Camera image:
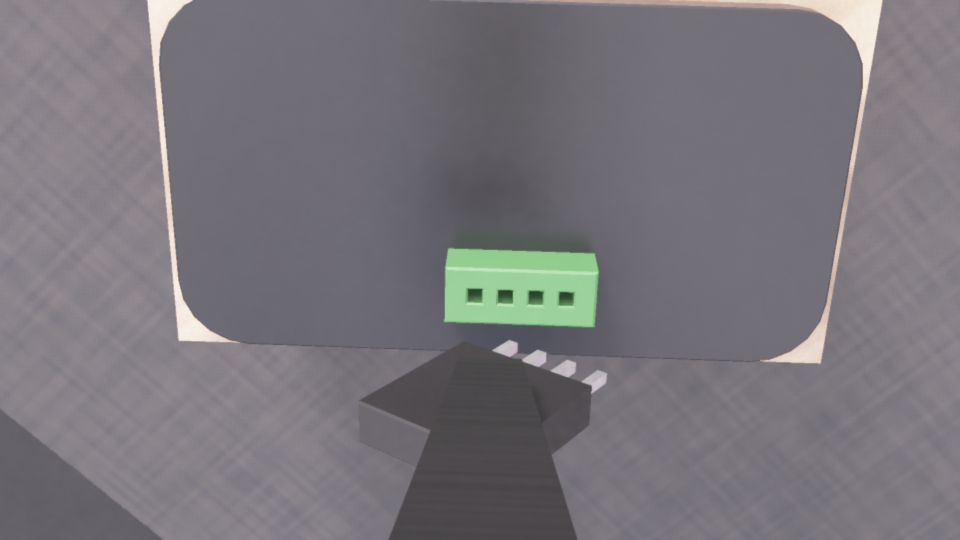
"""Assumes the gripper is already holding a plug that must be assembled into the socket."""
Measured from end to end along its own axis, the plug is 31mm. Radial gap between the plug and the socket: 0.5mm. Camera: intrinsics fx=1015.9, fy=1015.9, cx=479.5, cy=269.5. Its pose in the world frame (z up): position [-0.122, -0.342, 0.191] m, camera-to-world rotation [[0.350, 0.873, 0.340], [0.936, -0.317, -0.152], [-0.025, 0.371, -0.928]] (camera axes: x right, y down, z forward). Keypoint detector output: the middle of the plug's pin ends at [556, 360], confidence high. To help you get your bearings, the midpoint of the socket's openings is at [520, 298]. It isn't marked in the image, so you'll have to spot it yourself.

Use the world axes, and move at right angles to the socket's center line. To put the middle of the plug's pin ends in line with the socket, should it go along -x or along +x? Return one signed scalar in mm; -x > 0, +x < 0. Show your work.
Move right ≈ -4.9 mm, along [0.28, 0.96, 0.00]
Move to the far side ≈ -0.6 mm, along [0.96, -0.28, 0.00]
x: -4.9 × 0.28 + -0.6 × 0.96 = -1.9 mm
So: 1.9

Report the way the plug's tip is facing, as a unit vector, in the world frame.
[0.21, 0.53, -0.82]

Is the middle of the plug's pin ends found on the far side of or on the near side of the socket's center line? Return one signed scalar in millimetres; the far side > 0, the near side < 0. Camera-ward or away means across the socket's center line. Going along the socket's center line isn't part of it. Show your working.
Tip at [556, 360], socket at [520, 298]
Gap along the axis ≈ 22.4 mm
Pushed straight in, it lands at [550, 299]
Its miss has a component of 3.3 px to the far side
Scale that way ≈ 5.52 px/mm
Offset = 3.3 / 5.52 = 0.6 mm
So: 0.6

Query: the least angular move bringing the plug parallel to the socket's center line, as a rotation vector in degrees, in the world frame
[-32, 13, 0]

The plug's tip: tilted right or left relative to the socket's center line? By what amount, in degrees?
35° right

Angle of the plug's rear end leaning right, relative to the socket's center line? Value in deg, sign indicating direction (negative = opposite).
-35

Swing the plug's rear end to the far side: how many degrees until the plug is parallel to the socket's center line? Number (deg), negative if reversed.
4

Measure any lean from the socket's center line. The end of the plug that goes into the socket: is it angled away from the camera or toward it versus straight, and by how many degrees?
Away from the camera, 4°

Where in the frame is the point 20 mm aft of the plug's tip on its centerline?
[474, 415]

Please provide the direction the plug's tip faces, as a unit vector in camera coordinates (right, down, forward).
[0.59, -0.29, 0.75]
